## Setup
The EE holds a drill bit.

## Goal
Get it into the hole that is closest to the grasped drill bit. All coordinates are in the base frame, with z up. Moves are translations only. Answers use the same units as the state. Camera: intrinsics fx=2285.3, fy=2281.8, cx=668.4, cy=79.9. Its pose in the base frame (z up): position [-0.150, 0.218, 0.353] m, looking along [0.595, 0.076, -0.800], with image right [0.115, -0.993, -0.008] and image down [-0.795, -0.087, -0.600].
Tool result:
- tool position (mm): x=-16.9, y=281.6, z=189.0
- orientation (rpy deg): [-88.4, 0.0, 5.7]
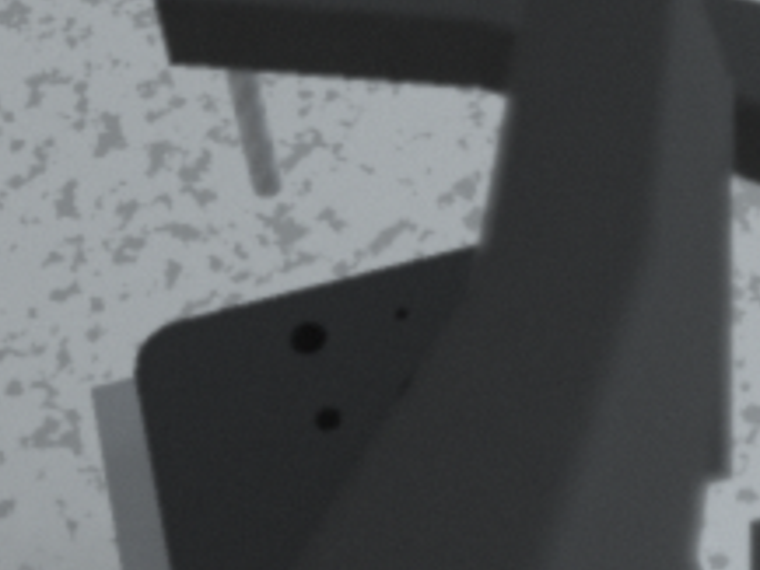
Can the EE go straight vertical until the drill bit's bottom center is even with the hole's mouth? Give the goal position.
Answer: x=-16.9, y=281.6, z=137.6

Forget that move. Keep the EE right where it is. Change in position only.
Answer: x=0.0, y=0.0, z=0.0
